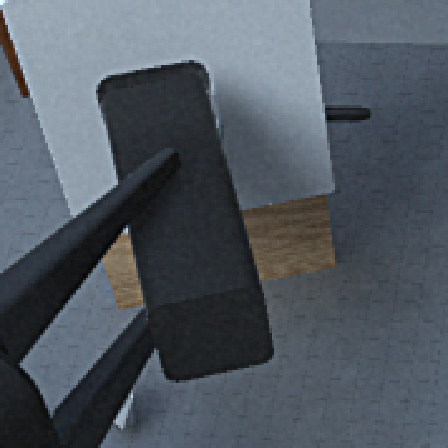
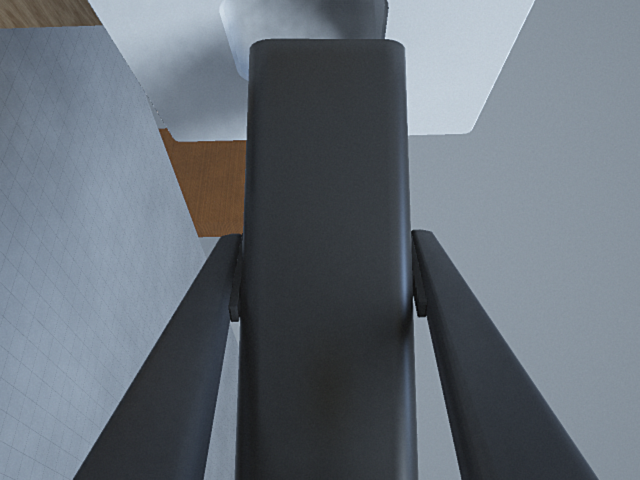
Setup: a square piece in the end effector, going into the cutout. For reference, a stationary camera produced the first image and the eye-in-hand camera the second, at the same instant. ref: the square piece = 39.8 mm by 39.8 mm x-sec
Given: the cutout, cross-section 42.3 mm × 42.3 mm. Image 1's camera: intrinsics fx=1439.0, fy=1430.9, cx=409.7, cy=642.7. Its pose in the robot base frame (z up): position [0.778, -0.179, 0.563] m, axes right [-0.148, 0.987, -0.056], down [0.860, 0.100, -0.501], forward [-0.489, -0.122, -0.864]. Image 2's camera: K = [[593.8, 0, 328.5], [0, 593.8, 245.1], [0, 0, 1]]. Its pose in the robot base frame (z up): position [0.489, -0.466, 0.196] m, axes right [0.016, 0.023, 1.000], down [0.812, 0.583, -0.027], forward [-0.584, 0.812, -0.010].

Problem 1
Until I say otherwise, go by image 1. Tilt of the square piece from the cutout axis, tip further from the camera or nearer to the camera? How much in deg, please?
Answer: nearer, 1°

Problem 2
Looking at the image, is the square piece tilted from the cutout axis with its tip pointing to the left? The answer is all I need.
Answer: yes

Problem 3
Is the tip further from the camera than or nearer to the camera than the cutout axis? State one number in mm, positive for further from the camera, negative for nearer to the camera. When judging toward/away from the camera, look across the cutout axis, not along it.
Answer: -5.6

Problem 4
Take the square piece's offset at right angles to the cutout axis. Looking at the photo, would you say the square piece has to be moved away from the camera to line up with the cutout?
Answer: Yes

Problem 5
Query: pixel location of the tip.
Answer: [161, 125]

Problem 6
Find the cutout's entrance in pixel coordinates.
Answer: [161, 115]

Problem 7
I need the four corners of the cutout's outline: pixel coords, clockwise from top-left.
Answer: [94, 80], [205, 59], [224, 148], [120, 168]

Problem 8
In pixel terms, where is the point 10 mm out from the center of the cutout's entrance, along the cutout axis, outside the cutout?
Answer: [165, 132]

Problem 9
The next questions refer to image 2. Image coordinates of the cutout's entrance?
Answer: [306, 42]

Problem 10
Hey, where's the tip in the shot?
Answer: [327, 79]

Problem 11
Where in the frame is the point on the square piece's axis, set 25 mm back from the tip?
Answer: [327, 164]

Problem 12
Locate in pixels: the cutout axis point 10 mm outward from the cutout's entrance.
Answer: [307, 73]

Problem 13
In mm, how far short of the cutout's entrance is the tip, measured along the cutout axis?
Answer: 12.3 mm

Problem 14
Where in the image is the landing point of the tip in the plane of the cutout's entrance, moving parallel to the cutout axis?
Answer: [326, 40]

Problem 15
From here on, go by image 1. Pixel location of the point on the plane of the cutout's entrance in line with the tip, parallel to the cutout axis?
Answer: [157, 104]

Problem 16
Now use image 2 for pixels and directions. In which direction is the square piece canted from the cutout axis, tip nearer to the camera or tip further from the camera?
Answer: nearer

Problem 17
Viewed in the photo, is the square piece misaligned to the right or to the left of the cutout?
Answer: Right

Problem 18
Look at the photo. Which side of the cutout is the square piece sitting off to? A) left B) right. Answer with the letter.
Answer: B
